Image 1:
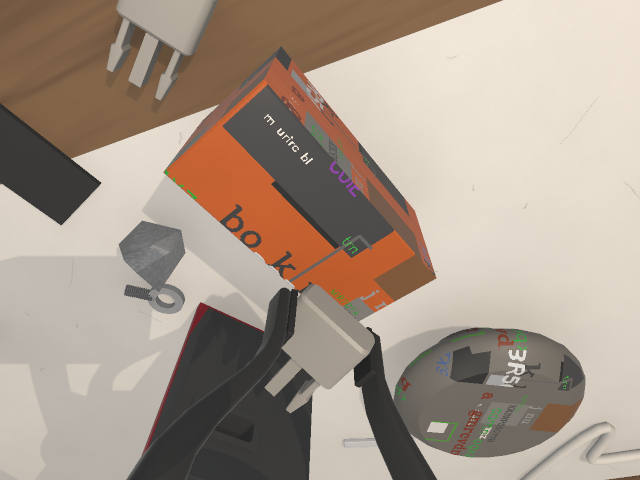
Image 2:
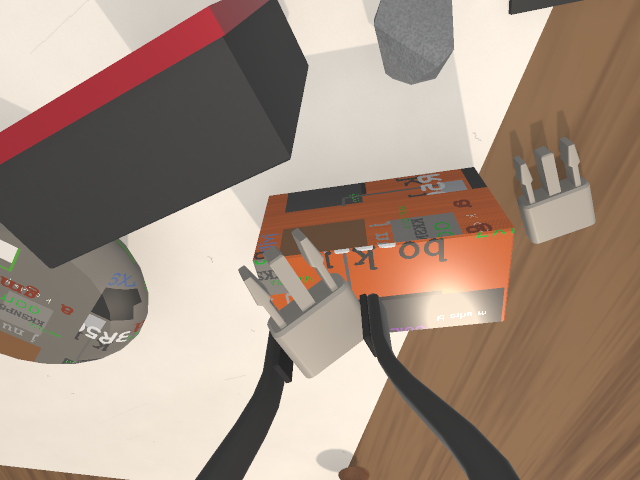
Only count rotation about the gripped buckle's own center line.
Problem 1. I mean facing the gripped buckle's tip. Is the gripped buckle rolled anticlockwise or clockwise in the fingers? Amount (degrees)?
Anticlockwise, 26.1 degrees

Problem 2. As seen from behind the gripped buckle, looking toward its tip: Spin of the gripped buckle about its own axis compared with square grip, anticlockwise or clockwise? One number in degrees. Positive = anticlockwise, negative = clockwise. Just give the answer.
-26.1
